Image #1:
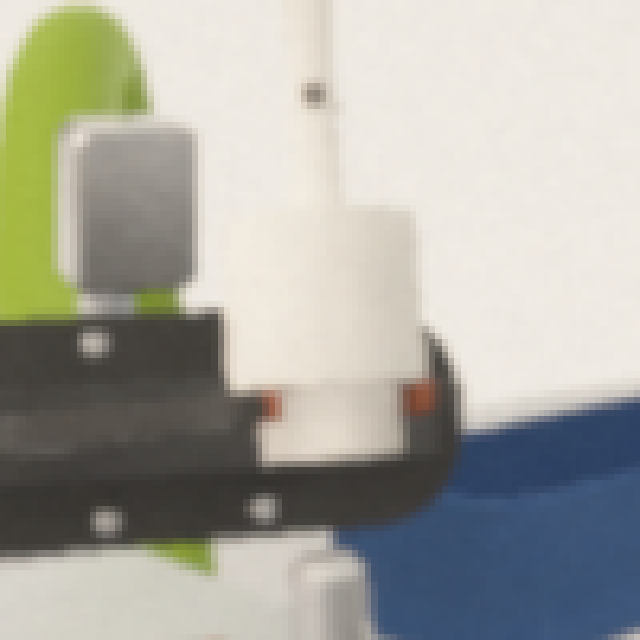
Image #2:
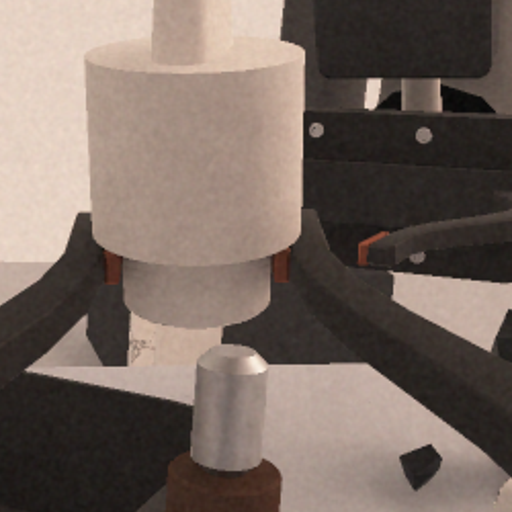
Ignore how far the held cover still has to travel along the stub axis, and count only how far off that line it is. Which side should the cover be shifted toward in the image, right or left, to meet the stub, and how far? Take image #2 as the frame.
Right, 5.9 mm
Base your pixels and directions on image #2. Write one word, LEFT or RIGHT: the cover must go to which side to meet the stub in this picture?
RIGHT
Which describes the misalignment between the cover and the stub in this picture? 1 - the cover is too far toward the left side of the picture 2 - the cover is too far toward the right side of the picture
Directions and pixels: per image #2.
1
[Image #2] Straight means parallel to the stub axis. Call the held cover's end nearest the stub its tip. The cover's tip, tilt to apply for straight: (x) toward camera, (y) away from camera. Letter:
x
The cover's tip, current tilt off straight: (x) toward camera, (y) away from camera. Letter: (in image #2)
y
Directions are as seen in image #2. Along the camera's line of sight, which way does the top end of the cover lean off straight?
Toward the camera
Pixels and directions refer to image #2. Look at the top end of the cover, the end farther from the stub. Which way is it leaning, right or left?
Left
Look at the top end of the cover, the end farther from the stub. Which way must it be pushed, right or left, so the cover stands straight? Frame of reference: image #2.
Right
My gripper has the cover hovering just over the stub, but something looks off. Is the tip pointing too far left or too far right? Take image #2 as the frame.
Too far right.
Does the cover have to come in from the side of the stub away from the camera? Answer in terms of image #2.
No
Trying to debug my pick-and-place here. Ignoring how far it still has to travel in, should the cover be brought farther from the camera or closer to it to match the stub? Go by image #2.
Farther
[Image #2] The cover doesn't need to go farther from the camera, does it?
Yes, it does.
